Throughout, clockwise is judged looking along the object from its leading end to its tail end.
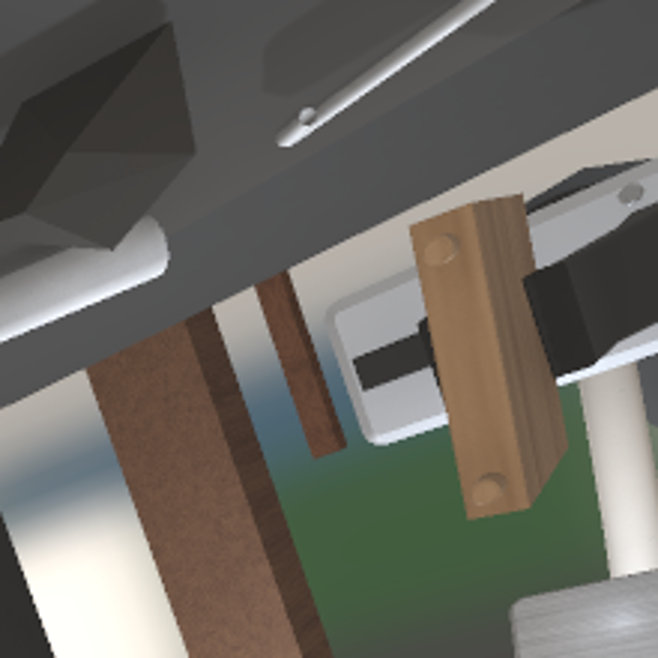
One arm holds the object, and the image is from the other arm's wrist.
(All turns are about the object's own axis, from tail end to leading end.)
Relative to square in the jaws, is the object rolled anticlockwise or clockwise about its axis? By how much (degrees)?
6 deg clockwise
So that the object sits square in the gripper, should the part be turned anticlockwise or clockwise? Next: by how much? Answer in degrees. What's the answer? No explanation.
6 deg anticlockwise
